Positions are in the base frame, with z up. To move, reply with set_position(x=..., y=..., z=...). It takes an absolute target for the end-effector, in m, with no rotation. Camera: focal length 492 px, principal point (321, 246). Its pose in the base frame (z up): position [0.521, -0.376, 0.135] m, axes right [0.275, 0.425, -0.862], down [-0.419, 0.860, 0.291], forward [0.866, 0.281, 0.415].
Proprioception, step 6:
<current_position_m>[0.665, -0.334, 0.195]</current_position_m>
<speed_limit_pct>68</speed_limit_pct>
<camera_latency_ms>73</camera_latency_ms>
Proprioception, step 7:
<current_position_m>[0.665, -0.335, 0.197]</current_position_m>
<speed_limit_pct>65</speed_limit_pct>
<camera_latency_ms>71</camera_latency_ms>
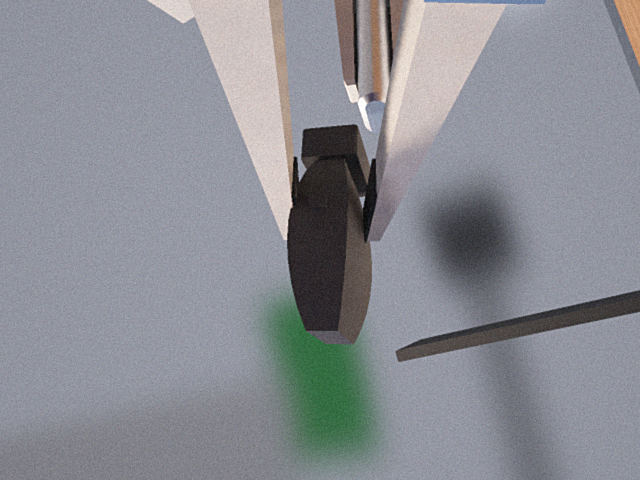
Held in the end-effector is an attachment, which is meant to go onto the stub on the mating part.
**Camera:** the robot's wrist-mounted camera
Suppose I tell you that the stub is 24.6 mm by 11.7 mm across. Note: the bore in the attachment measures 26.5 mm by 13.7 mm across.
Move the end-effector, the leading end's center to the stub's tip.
set_position(x=0.684, y=-0.338, z=0.185)
